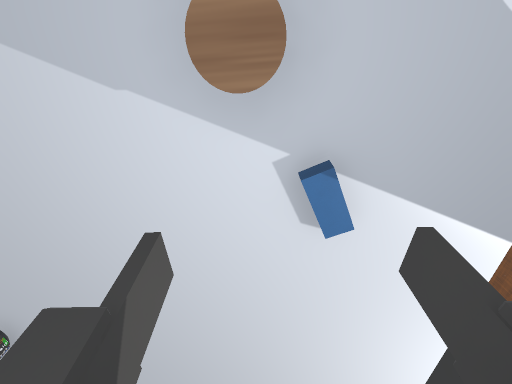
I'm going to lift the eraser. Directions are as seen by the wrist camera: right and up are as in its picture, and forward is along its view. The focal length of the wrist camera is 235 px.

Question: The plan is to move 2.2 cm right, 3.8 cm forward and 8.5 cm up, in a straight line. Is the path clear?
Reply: No.
